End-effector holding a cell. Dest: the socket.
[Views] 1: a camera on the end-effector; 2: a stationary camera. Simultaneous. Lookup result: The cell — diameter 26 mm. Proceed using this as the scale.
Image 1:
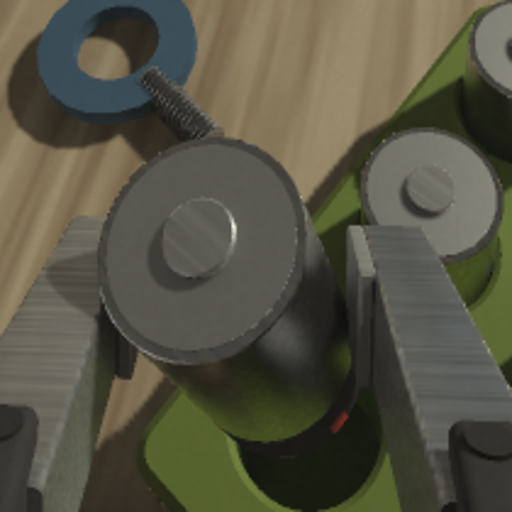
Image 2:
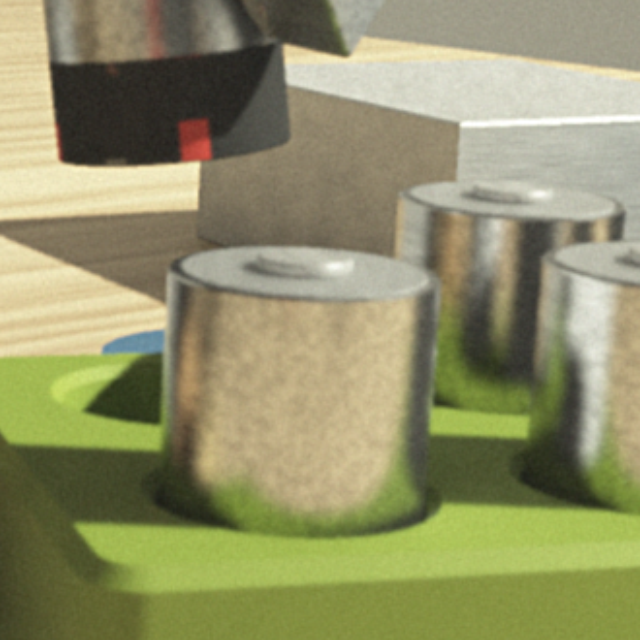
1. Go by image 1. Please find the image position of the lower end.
[281, 359]
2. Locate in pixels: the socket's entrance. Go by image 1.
[306, 416]
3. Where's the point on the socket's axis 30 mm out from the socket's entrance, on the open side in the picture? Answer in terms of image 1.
[296, 358]
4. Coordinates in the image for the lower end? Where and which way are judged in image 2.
[174, 151]
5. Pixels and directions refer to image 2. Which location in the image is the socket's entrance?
[179, 393]
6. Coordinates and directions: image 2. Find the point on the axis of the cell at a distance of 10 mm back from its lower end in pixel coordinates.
[166, 61]
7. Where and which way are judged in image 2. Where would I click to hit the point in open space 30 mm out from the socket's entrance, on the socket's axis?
[191, 129]
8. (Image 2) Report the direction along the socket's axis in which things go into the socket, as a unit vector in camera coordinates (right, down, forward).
[-0.04, 0.96, 0.26]
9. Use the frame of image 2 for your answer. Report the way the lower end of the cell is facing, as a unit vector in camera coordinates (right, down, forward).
[0.09, 0.97, 0.23]
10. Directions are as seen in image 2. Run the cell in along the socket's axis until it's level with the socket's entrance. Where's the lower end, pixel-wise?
[164, 388]
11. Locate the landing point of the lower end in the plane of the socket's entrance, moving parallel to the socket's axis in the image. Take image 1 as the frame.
[292, 411]
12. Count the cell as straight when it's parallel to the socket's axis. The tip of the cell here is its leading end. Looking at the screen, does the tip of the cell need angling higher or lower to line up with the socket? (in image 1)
Lower
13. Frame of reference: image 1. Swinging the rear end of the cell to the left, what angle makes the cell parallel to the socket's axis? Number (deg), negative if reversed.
-7
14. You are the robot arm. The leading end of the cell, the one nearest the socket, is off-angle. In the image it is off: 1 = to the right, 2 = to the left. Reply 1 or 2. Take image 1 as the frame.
1
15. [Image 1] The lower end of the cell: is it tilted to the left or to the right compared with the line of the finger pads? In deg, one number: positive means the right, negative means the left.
13
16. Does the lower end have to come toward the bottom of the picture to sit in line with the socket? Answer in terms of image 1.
Yes
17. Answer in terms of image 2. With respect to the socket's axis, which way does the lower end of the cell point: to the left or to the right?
Right
